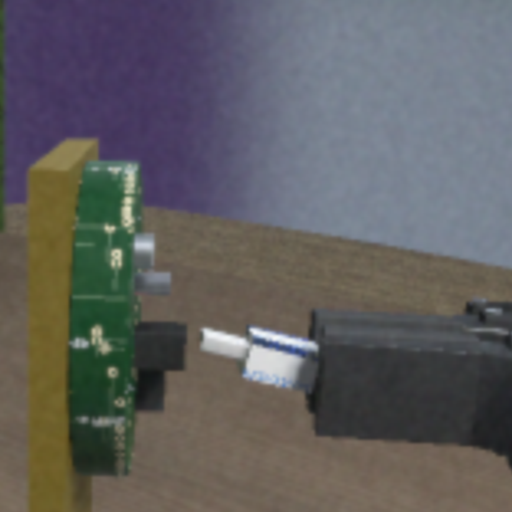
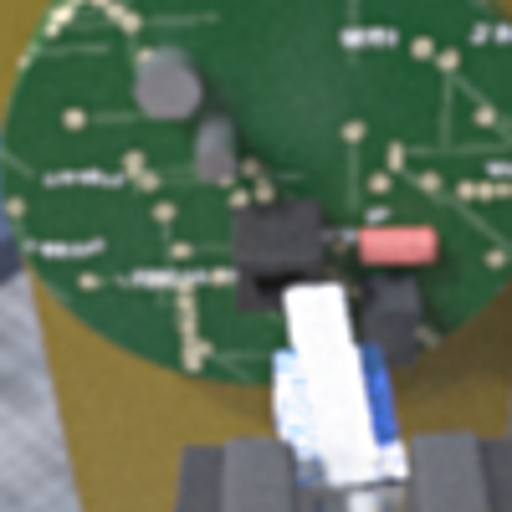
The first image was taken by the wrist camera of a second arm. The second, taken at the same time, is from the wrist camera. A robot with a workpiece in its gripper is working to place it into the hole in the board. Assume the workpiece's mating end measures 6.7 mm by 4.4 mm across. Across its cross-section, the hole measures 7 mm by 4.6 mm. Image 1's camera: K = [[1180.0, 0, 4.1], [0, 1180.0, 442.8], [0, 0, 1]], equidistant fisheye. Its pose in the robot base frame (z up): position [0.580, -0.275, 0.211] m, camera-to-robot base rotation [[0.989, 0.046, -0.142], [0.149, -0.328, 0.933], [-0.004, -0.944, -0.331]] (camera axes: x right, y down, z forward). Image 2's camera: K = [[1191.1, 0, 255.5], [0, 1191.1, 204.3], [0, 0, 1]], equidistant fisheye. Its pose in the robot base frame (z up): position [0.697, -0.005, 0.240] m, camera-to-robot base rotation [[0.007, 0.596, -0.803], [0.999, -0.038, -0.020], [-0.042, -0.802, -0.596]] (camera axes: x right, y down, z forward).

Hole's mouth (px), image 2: (279, 286)
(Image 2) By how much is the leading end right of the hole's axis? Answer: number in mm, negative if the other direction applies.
+4.2
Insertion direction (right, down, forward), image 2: [0.00, -0.60, 0.80]
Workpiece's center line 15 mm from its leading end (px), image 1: (260, 354)
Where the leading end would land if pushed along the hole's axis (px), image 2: (312, 280)
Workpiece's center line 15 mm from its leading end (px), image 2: (331, 401)
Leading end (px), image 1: (201, 339)
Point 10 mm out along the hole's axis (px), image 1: (228, 348)
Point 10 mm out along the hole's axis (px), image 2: (281, 340)
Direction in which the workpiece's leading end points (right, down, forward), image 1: [-0.97, -0.22, -0.02]
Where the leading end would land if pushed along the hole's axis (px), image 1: (186, 338)
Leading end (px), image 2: (313, 298)
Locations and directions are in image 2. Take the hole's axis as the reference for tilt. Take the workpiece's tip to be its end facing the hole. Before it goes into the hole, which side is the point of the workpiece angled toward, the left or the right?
It's angled toward the left.
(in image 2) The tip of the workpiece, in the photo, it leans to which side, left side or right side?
left
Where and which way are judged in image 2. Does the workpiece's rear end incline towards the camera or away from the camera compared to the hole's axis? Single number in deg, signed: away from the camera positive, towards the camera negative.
+13
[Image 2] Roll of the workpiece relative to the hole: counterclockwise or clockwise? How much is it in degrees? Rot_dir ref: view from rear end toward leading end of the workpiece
Can't tell exactly from this view: somewhere between 11° clockwise and 18° counterclockwise. I'd look again from closer, or from another side.
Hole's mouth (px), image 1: (186, 346)
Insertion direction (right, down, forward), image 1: [-0.99, -0.05, 0.14]
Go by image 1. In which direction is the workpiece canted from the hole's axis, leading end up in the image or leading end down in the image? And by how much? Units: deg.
11° up
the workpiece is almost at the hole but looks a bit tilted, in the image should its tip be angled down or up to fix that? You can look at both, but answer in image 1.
its tip should be angled down.
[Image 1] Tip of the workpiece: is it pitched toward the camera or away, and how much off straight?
Toward, 9°
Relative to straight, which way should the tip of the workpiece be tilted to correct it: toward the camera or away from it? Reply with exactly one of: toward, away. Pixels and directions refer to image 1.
away
